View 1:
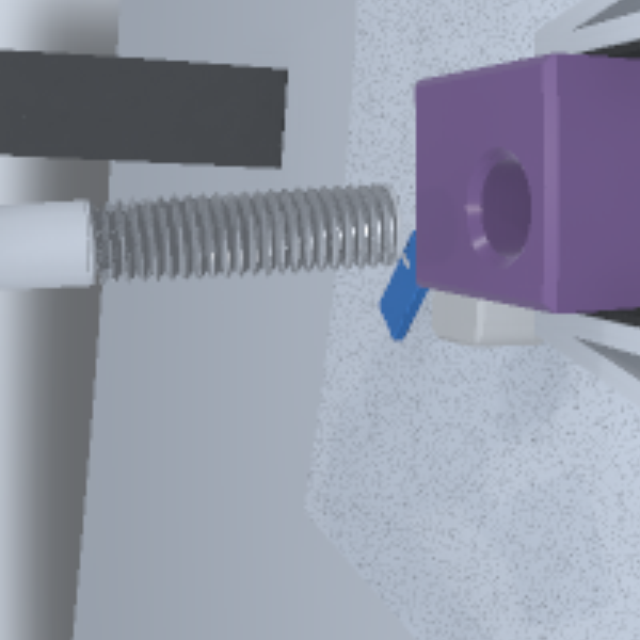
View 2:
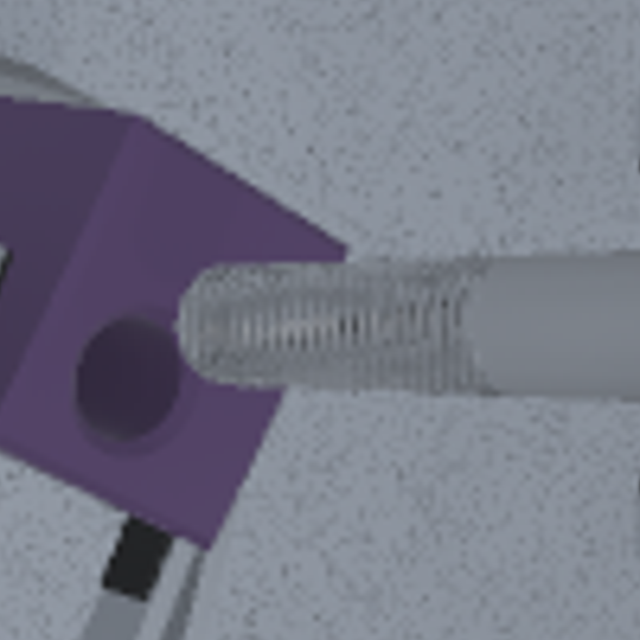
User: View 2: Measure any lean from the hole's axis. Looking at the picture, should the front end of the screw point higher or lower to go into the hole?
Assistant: higher

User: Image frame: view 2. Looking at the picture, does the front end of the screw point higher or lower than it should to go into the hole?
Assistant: lower

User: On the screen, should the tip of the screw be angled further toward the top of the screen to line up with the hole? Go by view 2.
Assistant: Yes

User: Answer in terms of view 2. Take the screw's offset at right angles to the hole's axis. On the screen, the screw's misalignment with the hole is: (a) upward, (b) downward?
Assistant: (a) upward

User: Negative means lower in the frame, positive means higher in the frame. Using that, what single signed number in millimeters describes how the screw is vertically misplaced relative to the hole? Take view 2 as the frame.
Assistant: +6.9 mm

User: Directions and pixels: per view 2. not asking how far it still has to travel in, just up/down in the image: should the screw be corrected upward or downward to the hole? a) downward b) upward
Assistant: a
